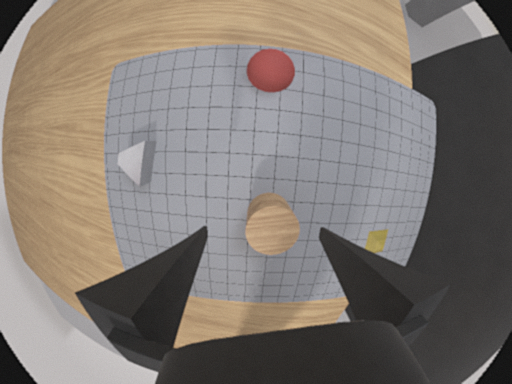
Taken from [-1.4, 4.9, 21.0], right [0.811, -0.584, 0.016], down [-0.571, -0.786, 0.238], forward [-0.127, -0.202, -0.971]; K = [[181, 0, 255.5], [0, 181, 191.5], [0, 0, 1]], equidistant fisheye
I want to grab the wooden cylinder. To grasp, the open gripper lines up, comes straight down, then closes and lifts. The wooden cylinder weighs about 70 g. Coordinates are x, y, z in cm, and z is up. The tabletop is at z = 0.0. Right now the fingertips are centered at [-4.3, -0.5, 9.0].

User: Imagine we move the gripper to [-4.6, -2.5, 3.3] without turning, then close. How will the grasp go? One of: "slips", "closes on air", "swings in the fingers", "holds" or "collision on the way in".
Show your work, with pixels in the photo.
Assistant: Open fingertips: [229, 222] and [308, 223]
Their height above the table: 3.3 cm
Way in: clear.
The fingers overlap it by 1.9 cm from their tips.
Width at the pads: 5.3 cm
Once gripped, the pads press on it head-on.
Weight: about 70 g
Center of mass: [270, 221], 0.2 cm horizontally from the middle of where it's gripped
The pads can hold that.
Answer: holds
